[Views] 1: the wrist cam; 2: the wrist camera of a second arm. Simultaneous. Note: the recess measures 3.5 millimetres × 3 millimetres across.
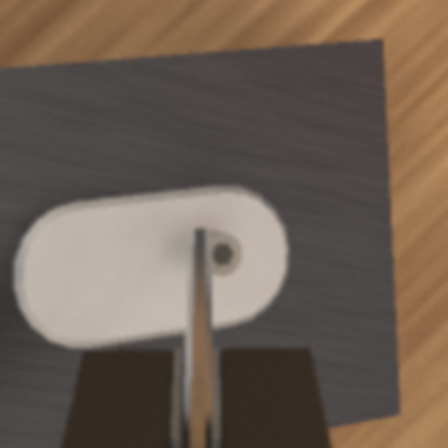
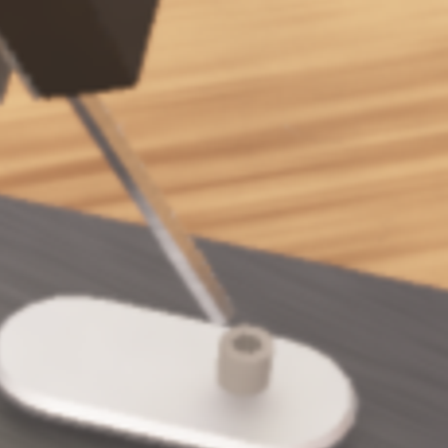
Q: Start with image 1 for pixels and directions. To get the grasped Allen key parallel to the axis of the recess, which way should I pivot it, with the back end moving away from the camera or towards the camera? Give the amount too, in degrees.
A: 17 deg away

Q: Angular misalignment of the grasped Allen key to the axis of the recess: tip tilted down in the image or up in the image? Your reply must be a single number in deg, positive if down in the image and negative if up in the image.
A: -25

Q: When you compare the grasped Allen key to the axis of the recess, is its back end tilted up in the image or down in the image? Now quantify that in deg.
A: 25 deg down

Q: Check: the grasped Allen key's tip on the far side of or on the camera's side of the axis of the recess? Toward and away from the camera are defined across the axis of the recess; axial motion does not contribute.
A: Camera's side

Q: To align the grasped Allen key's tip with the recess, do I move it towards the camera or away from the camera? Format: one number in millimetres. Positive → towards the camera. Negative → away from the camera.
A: -4

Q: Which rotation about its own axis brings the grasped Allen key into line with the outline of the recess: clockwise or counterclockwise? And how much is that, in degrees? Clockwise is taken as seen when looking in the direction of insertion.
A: Can't tell exactly from this view: probably between 14 deg clockwise and 15 deg counterclockwise. I'd look again from closer, or from another side.
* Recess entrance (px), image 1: (222, 254)
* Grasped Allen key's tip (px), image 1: (200, 235)
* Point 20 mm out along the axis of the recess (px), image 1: (285, 269)
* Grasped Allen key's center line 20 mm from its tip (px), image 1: (199, 306)
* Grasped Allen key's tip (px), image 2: (223, 314)
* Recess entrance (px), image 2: (247, 343)
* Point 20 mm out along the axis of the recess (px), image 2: (266, 187)
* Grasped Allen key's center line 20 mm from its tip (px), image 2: (149, 200)
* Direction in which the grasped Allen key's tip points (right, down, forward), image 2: [0.42, 0.46, 0.78]
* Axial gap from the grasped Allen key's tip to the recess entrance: 1 mm
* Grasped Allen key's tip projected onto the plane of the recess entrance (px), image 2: (223, 320)
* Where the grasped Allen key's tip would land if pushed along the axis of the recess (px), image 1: (198, 235)

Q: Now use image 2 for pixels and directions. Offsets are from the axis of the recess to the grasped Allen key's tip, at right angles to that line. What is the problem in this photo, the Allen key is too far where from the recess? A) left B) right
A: A

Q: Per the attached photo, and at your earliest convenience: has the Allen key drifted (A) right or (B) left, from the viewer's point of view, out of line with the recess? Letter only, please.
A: B
